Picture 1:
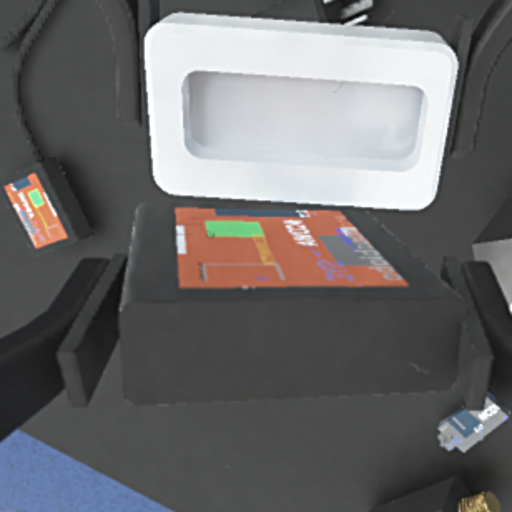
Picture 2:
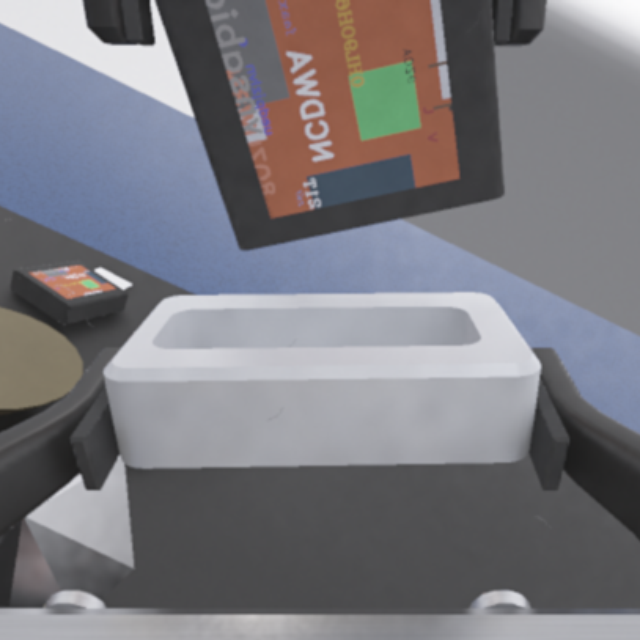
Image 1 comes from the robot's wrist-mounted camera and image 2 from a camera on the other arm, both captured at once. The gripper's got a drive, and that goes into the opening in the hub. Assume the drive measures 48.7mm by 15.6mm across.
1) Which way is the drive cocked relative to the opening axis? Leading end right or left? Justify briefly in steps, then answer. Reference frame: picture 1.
Leading end at [255, 239]
50 mm back along its center line: [297, 339]
If it were straight, that would be at [225, 385]
The difference has a component of 63.0 px right
At about 6.82 px/mm, that's 63.0 / 6.82 = 9.2 mm
Its back end leans asin(9.2 / 50) = 11° that way, so its leading end points left
Answer: left
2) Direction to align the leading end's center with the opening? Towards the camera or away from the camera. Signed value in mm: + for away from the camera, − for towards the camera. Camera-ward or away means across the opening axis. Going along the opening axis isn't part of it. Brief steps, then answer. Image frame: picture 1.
Picture 1: leading end at [255, 239], opening at [304, 123]
Picture 2: leading end at [368, 210], opening at [319, 325]
Let g be the gap along the axis, d the offset away from picture 1's camera, and s the offset to the right in picture 1
s ≈ -6.4 mm
In picture 1 it looks 24.7 mm out along the axis: 0.28 g + 0.96 d + 0.08 s = 24.7
In picture 2 it looks 21.1 mm out along the axis: 0.94 g + 0.34 d + 0.06 s = 21.1
Solving: g = 14.9 mm, d = 21.9 mm
Answer: -21.9
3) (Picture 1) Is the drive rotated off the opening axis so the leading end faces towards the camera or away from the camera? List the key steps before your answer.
Leading end at [255, 239]
50 mm back along its center line: [297, 339]
If it were straight, that would be at [225, 385]
The difference has a component of 49.3 px towards the camera
At about 5.44 px/mm, that's 49.3 / 5.44 = 9.1 mm
Its back end leans asin(9.1 / 50) = 10° that way, so its leading end points away from the camera
Answer: away
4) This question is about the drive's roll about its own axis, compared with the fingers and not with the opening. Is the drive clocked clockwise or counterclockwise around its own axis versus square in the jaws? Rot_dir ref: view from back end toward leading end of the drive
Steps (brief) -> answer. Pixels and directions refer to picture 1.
Across its leading end, its midline runs from [136, 238] to [365, 240]
Square in the fingers, that would run from [137, 245] to [365, 233]
So it's rolled about 4° clockwise
Answer: clockwise
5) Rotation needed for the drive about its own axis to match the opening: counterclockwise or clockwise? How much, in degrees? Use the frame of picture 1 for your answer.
1° counterclockwise
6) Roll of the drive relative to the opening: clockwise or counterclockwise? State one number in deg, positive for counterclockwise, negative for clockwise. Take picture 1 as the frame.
-1
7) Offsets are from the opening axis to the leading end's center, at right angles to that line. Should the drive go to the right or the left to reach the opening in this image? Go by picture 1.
The right
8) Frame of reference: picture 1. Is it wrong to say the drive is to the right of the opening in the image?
Yes
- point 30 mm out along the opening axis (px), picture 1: [299, 172]
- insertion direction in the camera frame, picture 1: [0.00, -0.54, 0.84]
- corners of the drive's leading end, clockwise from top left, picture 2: [248, 222], [490, 170], [507, 197], [237, 253]
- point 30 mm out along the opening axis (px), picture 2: [312, 131]
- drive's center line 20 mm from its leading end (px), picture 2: [344, 96]
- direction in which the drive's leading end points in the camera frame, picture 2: [0.20, 0.79, 0.57]
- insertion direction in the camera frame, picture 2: [0.00, 0.90, 0.44]
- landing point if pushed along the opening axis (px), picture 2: [368, 288]
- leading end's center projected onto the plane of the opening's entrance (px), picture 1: [261, 211]
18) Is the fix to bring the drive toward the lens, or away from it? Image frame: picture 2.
Toward the lens, 21.1 mm.
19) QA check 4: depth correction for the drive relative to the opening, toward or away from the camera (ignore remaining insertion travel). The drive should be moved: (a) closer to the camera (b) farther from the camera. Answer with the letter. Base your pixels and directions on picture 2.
a
